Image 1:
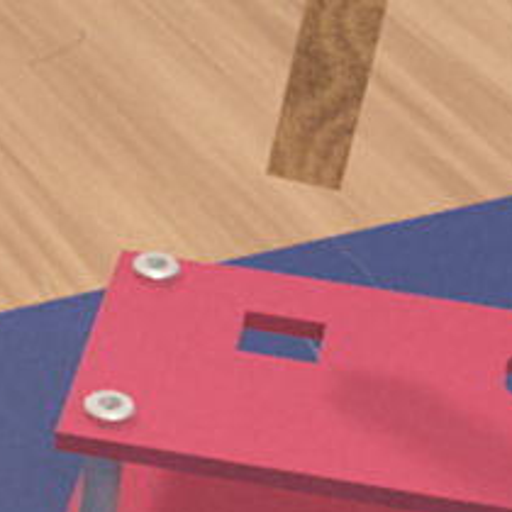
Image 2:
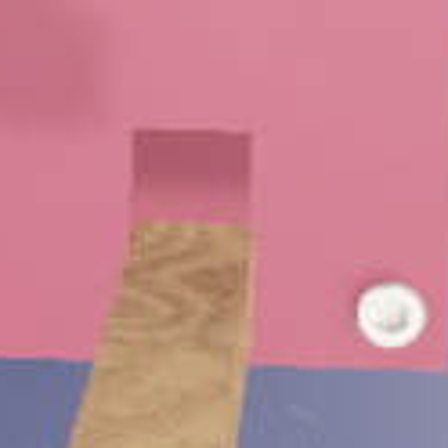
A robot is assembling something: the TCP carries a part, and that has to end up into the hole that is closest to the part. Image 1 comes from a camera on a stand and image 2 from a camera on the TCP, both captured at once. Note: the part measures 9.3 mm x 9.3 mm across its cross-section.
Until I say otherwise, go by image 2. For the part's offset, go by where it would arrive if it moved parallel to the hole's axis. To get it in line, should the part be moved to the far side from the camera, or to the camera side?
To the camera side, 0.8 mm.
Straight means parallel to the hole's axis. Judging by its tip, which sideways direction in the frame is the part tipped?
Right
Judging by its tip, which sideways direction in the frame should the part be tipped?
Left
